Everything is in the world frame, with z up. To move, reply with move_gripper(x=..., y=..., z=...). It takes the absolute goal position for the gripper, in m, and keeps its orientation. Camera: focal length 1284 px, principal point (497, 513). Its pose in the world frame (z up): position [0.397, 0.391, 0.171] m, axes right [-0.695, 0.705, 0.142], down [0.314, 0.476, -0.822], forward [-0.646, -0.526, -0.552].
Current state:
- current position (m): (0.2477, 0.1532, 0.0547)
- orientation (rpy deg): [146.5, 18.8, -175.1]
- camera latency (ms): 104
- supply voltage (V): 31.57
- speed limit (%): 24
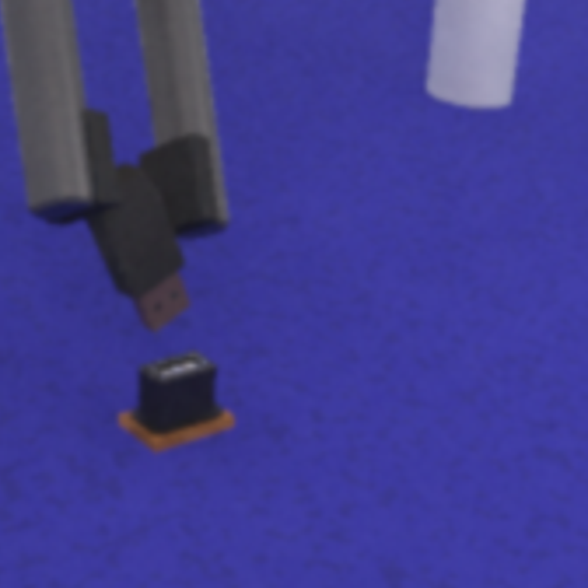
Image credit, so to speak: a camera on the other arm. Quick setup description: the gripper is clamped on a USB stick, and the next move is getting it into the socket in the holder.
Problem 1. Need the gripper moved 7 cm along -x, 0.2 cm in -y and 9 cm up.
move_gripper(x=0.1777, y=0.1512, z=0.1447)

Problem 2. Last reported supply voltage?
31.57 V
